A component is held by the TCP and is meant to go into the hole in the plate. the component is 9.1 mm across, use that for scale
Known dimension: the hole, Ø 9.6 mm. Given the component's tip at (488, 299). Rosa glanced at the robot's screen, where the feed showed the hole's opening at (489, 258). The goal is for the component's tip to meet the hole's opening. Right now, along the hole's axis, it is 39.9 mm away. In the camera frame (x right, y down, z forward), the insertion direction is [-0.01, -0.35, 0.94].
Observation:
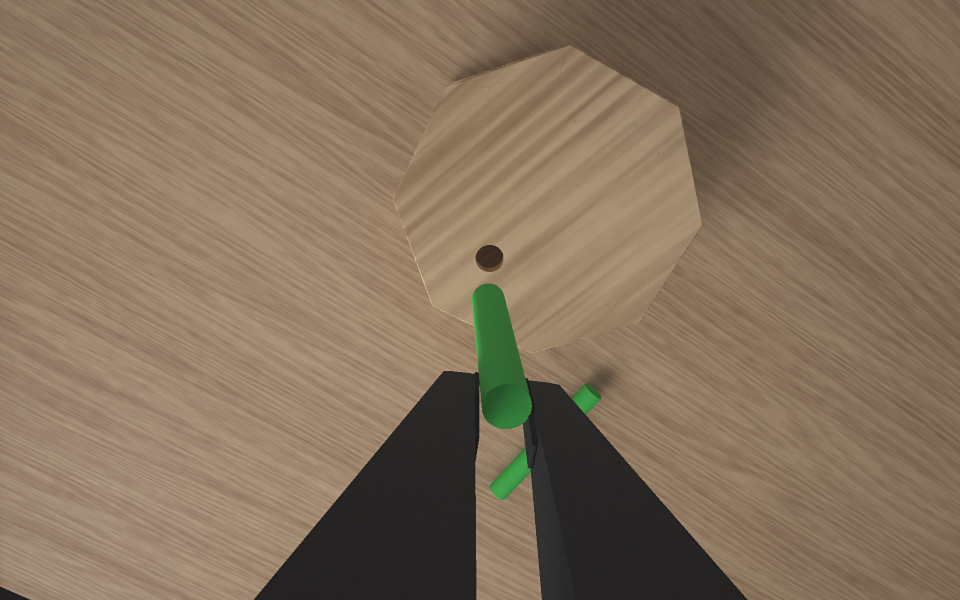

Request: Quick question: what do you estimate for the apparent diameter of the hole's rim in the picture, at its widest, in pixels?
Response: 28

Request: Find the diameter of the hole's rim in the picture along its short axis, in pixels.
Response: 27

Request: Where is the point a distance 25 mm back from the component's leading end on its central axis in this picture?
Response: (493, 330)

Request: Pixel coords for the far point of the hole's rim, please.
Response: (490, 272)

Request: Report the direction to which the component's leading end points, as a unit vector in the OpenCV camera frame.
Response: [-0.04, -0.31, 0.95]

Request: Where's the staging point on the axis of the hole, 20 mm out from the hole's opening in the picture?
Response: (491, 277)

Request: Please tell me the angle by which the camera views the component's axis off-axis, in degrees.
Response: 18

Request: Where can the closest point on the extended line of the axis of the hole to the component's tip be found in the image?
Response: (492, 299)

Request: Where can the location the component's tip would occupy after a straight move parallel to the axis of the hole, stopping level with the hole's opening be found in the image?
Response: (485, 258)

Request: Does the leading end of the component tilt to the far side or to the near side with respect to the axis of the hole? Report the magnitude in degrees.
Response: 2° to the far side

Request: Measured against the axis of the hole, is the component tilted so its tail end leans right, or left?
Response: right

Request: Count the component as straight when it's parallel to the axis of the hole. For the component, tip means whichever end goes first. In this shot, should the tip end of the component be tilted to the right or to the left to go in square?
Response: It should be tilted to the right.

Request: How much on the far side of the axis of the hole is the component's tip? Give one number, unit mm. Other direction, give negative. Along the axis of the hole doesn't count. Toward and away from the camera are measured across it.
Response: -0.2
